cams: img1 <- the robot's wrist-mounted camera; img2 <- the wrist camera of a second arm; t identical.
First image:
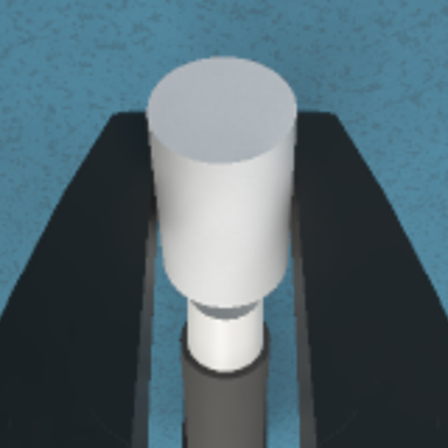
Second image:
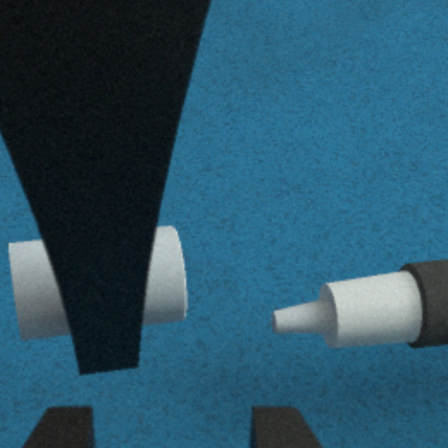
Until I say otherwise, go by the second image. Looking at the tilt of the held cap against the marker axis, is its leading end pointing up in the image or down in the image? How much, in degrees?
0°
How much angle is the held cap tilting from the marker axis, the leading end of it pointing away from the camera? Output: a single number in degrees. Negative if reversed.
1
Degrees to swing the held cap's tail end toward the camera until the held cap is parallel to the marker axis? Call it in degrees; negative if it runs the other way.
-1
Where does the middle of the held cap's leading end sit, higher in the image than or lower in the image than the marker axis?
higher
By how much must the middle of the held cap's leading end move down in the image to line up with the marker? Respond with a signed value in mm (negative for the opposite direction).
11.1
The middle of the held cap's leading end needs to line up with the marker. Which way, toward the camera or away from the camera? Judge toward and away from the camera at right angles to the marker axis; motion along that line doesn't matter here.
away
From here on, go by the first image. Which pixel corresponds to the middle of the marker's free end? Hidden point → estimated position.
(225, 251)
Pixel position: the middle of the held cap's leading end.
(225, 256)
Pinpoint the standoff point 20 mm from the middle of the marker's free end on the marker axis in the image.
(225, 170)
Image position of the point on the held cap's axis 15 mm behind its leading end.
(223, 186)
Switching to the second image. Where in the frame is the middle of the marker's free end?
(273, 322)
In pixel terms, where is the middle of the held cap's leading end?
(177, 273)
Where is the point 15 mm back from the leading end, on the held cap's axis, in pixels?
(95, 283)
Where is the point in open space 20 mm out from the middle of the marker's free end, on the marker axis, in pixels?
(172, 334)
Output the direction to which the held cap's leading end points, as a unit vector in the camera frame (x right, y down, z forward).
[0.98, -0.13, 0.13]
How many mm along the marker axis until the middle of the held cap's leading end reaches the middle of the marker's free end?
19.0 mm
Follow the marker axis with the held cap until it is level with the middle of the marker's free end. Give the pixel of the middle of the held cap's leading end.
(280, 262)
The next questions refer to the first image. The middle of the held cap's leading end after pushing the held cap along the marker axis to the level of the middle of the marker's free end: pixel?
(225, 329)
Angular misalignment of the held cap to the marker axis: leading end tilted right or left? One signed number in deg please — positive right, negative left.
1
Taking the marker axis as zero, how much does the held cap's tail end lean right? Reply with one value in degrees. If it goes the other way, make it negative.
-1
